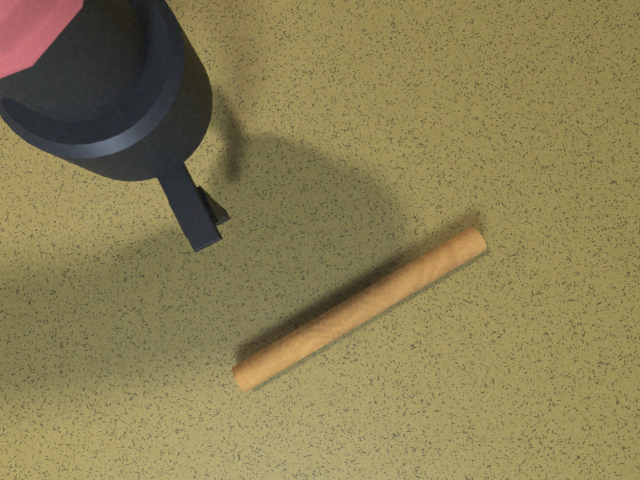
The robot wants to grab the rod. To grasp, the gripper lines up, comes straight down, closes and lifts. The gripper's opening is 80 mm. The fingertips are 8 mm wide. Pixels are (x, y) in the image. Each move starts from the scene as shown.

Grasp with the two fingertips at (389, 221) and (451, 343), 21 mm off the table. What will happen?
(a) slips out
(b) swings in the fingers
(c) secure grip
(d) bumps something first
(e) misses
e

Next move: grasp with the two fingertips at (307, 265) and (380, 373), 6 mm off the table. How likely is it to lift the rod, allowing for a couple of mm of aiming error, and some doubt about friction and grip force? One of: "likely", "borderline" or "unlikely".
likely

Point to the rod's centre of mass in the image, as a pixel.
(359, 308)

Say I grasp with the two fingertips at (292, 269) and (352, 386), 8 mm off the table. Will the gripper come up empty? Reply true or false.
false

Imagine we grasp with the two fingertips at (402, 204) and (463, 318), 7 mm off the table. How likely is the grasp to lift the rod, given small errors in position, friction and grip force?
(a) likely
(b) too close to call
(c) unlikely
a

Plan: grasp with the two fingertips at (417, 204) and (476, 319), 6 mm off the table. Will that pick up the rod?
Yes.

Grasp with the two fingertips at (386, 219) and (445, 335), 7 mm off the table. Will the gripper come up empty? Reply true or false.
false
